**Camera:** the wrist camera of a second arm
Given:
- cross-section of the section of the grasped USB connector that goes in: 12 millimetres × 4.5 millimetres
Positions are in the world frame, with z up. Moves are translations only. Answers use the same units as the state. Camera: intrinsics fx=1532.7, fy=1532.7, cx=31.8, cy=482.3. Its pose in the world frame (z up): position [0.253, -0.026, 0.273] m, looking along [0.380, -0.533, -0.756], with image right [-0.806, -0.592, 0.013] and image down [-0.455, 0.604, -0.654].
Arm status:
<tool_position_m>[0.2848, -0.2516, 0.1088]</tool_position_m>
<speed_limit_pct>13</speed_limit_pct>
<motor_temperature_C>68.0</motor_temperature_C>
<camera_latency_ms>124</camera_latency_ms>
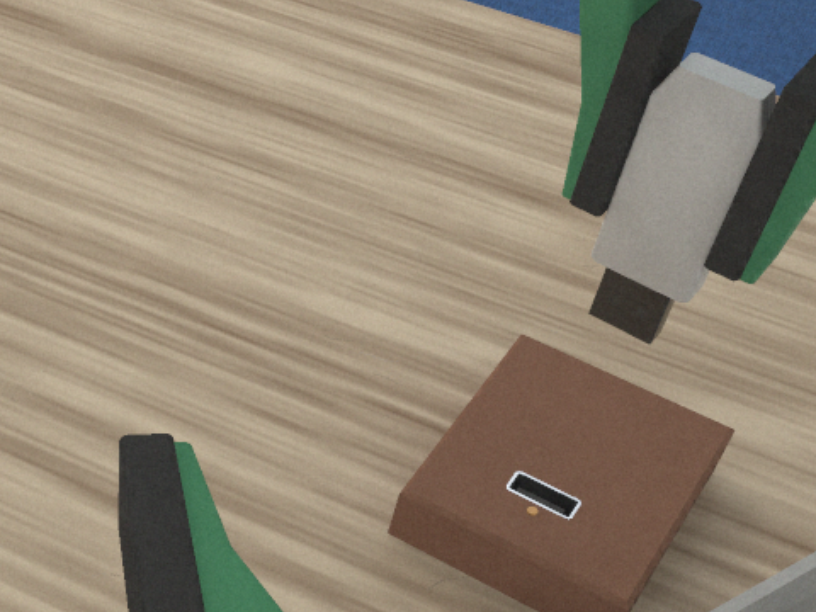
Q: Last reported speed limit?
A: 13%
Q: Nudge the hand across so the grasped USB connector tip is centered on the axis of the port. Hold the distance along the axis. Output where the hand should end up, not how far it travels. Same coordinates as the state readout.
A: [0.2848, -0.2399, 0.1088]
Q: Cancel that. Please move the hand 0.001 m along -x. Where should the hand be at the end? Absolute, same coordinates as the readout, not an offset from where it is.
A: [0.2838, -0.2516, 0.1088]
